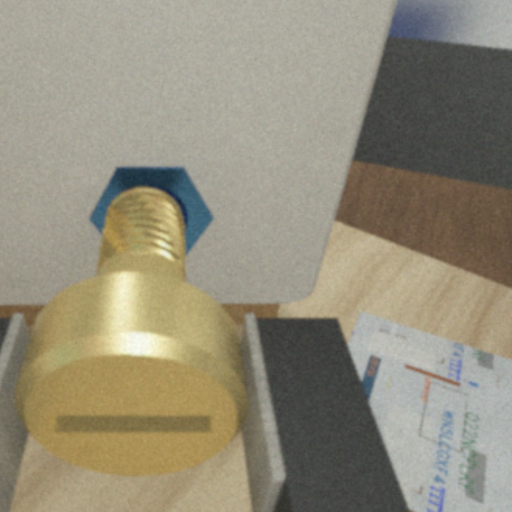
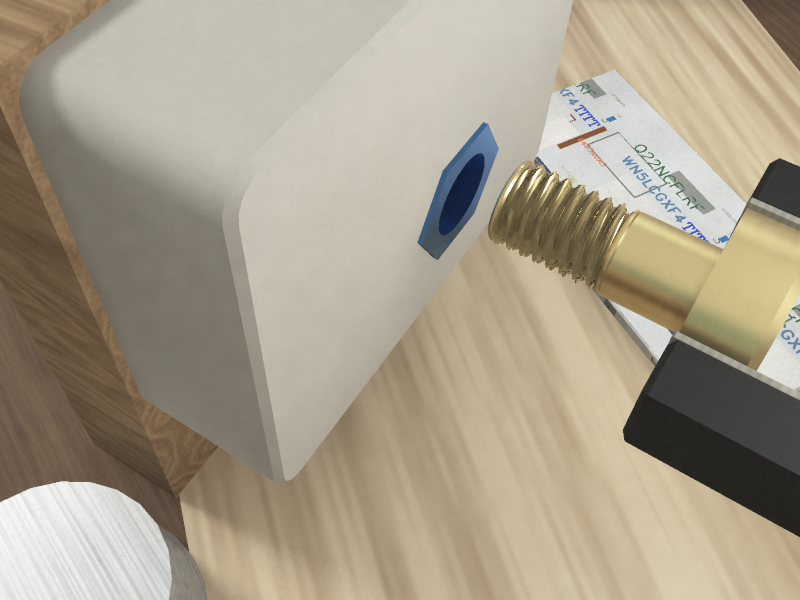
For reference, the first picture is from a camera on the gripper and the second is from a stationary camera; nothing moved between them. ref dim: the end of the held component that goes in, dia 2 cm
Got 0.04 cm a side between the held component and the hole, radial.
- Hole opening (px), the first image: [151, 219]
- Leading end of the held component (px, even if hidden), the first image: [144, 221]
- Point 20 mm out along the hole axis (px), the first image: [150, 263]
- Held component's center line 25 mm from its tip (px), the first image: [140, 284]
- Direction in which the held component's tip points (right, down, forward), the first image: [0.00, -0.69, 0.72]
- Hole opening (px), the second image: [462, 194]
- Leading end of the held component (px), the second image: [508, 199]
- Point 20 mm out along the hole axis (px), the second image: [539, 232]
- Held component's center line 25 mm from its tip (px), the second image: [612, 249]
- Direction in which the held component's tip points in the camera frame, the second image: [-0.84, -0.45, 0.30]
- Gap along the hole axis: 11.9 mm
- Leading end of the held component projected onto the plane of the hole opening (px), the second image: [462, 177]
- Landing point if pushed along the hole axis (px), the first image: [146, 196]

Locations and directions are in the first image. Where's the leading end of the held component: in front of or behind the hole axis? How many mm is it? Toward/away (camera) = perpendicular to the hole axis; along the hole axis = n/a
7.1 mm in front

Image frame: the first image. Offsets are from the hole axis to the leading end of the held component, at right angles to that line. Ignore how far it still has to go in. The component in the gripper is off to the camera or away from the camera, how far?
To the camera, 7.1 mm.

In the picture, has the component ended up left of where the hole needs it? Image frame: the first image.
Yes

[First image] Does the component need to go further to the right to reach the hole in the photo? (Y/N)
Y

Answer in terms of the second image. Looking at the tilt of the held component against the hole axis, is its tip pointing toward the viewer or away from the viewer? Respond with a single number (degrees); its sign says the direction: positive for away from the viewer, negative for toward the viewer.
1
